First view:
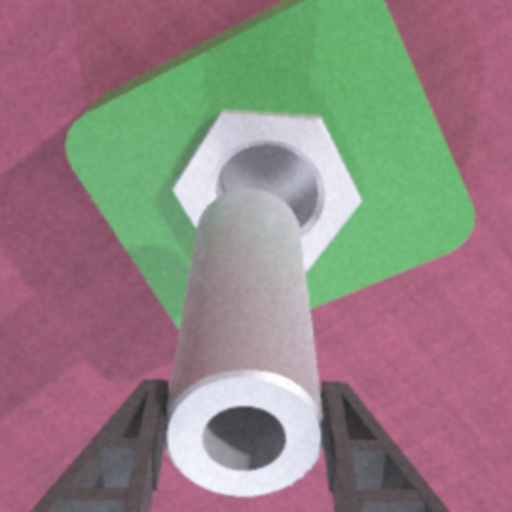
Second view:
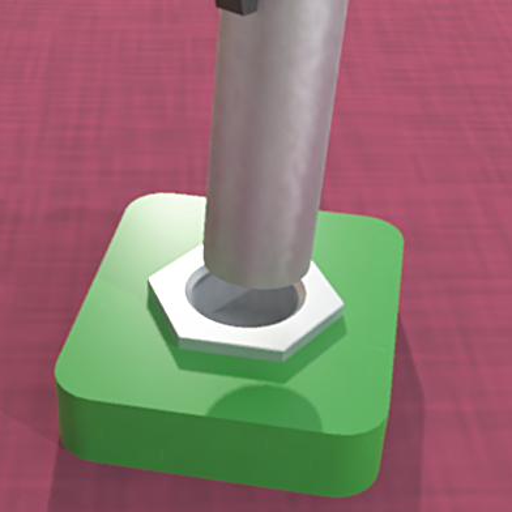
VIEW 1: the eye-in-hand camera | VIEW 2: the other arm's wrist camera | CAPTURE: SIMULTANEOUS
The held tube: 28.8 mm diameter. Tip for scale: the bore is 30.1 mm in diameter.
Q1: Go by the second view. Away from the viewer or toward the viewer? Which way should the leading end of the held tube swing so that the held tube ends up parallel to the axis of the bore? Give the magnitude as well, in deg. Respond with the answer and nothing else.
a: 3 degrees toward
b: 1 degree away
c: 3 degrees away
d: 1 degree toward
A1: c
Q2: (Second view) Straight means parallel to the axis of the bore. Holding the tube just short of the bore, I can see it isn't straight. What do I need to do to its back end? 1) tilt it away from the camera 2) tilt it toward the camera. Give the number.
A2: 2
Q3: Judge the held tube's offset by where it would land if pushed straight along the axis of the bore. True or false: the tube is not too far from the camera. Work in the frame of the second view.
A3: True
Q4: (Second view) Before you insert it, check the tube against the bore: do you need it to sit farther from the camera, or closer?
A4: Farther
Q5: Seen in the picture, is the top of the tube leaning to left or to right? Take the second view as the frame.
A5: right
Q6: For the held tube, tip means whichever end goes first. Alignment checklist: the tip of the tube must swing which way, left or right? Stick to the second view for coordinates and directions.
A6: right
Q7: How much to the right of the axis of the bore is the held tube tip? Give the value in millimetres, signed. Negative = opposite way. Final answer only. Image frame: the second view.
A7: 2.5
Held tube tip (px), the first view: (248, 236)
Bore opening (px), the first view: (266, 196)
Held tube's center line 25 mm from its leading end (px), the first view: (247, 282)
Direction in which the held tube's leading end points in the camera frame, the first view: [-0.02, -0.44, 0.90]
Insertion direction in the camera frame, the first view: [0.05, -0.44, 0.90]
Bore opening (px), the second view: (245, 290)
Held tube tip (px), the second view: (256, 259)
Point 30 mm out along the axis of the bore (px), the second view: (250, 196)
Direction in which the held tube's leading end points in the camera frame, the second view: [-0.06, 0.81, 0.59]
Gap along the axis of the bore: 15.2 mm
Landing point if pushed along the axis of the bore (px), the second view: (253, 305)
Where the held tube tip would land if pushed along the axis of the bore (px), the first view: (252, 214)
